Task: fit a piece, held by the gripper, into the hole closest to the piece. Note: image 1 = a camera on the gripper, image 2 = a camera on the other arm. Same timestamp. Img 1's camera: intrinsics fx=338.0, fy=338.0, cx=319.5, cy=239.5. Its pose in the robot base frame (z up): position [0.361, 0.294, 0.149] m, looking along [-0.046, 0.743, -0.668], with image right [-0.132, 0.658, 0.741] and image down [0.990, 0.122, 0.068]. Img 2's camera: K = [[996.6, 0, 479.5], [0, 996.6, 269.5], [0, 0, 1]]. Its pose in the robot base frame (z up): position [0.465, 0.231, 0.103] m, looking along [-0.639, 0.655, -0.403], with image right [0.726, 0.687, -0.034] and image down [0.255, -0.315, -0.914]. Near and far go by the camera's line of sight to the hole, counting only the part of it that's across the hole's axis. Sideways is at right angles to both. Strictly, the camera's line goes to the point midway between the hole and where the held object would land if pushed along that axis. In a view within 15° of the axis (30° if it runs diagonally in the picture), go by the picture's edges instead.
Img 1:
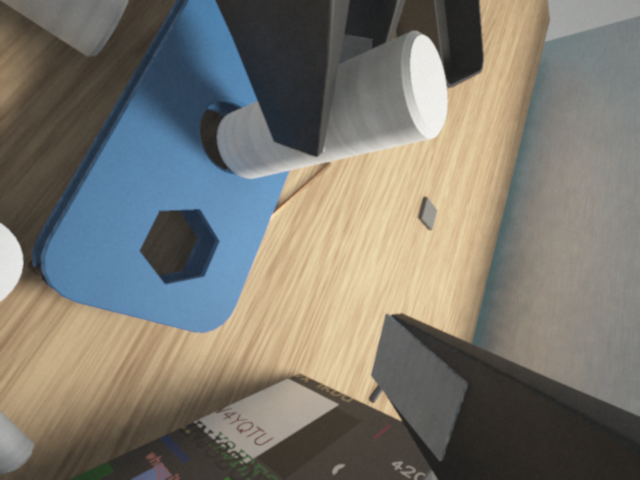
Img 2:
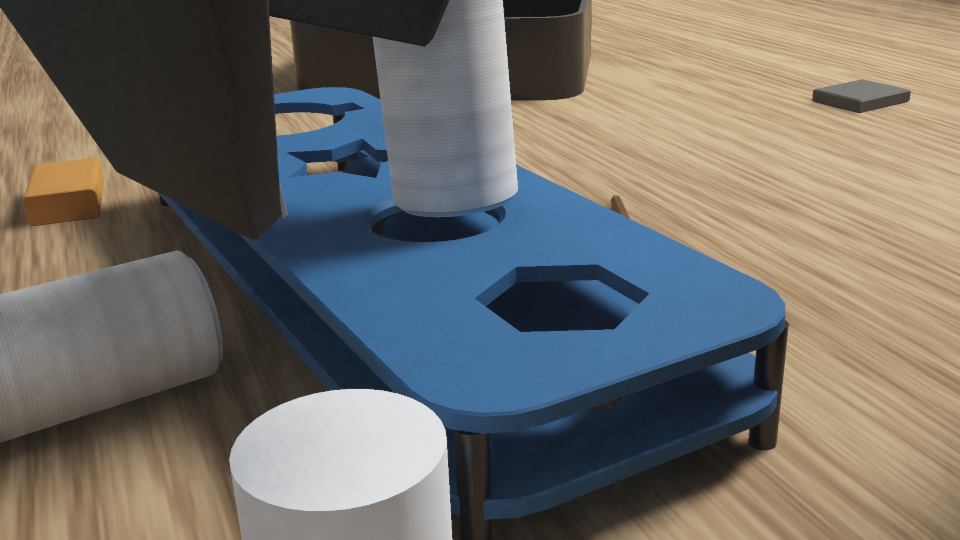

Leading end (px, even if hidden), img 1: (243, 146)
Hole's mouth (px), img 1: (233, 136)
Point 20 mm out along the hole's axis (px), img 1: (264, 129)
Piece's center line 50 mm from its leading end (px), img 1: (340, 114)
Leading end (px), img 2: (456, 200)
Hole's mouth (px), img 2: (434, 215)
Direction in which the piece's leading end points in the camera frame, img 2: [0.09, 0.94, 0.33]
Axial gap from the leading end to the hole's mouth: 3 mm
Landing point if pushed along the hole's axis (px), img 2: (456, 214)
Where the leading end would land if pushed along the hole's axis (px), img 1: (239, 147)
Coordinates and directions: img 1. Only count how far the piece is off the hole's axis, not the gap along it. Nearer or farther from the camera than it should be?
farther
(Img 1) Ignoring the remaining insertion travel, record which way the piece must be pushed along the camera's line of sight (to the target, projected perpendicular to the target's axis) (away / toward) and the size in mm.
Toward, 1 mm
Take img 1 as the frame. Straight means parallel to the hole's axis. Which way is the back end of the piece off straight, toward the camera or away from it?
Away from the camera, by 3°.
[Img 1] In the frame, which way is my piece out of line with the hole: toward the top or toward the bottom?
bottom
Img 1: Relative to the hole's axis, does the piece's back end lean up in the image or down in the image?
Up
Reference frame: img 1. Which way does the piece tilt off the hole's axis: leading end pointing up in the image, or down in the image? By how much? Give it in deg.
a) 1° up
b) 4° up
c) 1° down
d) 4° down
d
